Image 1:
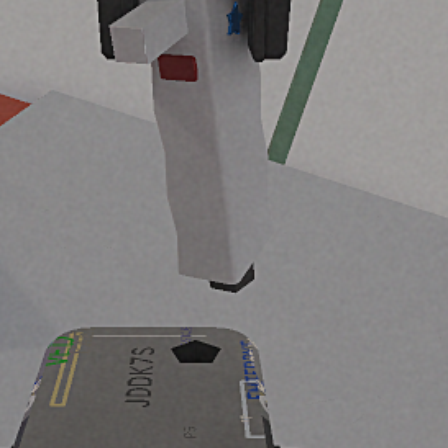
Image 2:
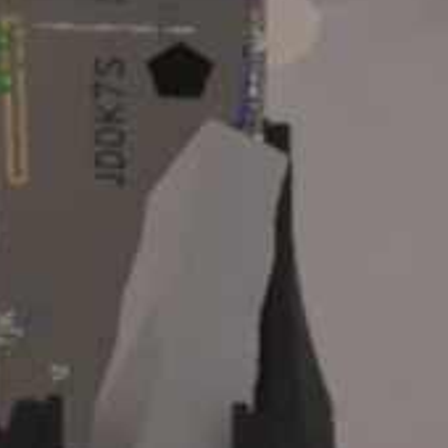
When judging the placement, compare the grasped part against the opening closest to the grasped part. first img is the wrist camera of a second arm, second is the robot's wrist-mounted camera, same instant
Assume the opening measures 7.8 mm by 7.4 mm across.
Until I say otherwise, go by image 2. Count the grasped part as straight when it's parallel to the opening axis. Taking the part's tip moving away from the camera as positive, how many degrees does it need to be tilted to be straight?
13°

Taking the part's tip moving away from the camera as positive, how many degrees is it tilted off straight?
-13°

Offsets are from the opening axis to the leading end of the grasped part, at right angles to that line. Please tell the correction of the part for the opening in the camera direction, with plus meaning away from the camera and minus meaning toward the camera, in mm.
-1 mm

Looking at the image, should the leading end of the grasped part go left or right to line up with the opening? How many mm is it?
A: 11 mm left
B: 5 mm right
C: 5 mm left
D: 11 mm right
C

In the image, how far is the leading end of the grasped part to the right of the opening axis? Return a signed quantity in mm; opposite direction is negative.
5

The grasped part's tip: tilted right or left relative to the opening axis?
right

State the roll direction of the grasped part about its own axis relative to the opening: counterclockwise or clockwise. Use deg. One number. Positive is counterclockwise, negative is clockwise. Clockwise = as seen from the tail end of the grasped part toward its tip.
-27

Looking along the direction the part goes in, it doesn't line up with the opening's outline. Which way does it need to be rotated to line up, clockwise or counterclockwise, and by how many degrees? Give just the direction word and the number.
counterclockwise 27
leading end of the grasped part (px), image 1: (231, 280)
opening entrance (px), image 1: (195, 352)
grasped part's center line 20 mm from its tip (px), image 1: (217, 160)
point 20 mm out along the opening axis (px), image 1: (196, 227)
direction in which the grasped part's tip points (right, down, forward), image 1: [0.12, 0.88, 0.46]
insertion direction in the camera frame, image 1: [0.00, 0.97, 0.26]
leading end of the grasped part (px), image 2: (223, 143)
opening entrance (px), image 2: (179, 72)
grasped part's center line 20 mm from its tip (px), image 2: (193, 294)
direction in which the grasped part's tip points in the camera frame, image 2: [0.17, -0.58, 0.80]
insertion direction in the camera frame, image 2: [0.05, -0.39, 0.92]
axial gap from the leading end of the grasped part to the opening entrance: 12 mm
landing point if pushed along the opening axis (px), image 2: (225, 84)
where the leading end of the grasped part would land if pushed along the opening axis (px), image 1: (230, 356)

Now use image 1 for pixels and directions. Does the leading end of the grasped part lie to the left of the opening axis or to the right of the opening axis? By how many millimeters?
5 mm right

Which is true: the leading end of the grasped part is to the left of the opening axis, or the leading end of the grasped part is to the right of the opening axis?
right
